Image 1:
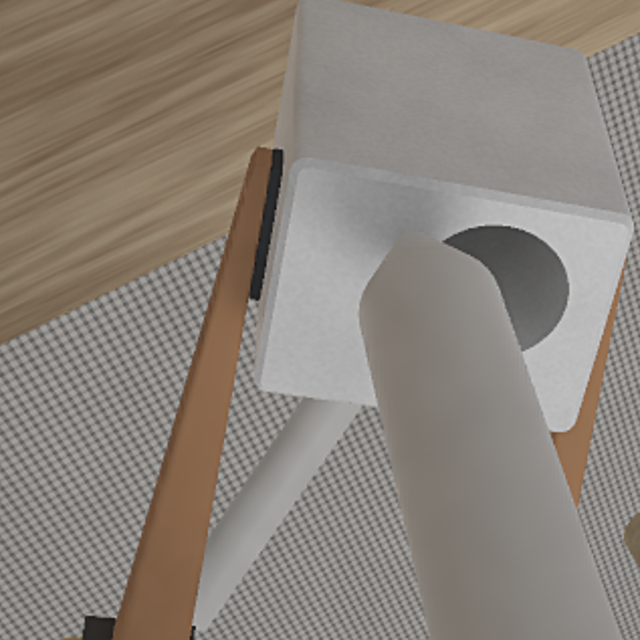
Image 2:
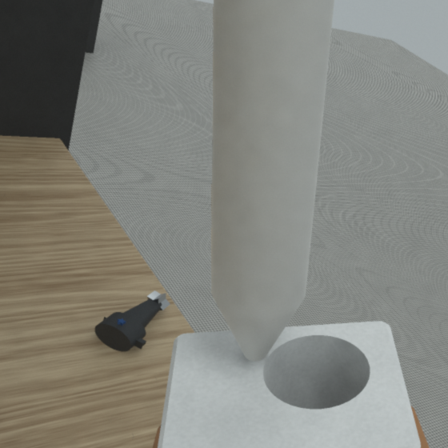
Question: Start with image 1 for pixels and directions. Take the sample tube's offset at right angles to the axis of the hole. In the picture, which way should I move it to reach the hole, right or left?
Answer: right
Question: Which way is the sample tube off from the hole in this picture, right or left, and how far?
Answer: Left, 9.2 mm
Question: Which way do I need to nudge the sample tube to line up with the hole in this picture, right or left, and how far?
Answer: Right, 9.2 mm
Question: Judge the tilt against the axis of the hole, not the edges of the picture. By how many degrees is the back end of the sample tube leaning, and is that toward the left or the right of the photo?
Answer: 6°, toward the right.
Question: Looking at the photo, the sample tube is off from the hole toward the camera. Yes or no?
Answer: Yes
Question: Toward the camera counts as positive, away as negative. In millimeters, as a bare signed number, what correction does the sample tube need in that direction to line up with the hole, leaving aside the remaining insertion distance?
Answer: -8.2
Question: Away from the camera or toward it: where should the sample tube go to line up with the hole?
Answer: Away from it
